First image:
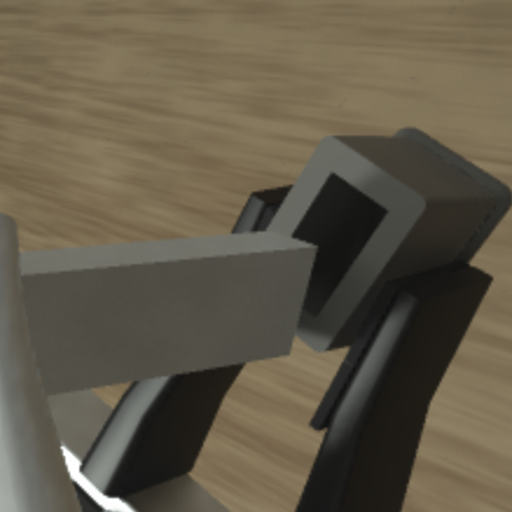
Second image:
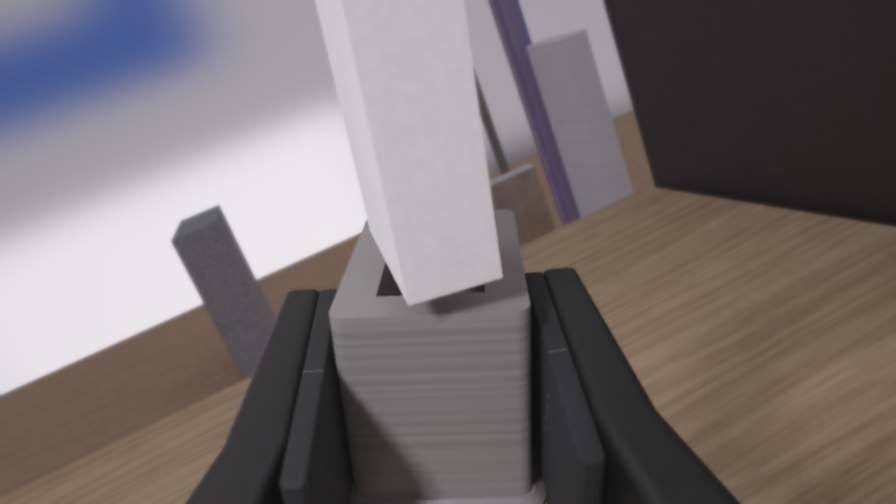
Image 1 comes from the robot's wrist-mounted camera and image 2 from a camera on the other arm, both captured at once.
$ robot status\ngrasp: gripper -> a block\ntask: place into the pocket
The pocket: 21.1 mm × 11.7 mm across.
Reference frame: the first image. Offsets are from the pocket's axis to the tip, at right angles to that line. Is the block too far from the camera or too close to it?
Too far from the camera, by 5.7 mm.
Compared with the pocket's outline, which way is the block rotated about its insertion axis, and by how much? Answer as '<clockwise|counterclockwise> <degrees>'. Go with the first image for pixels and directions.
counterclockwise 18.5
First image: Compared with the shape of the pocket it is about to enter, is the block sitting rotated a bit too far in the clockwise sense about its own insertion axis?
No
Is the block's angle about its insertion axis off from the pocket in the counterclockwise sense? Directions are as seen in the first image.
Yes.
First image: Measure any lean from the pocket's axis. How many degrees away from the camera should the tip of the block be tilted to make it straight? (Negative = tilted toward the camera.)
7.0°
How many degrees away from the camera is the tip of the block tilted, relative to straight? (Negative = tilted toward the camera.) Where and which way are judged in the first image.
-7.0°
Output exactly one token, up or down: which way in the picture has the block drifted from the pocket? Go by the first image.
down
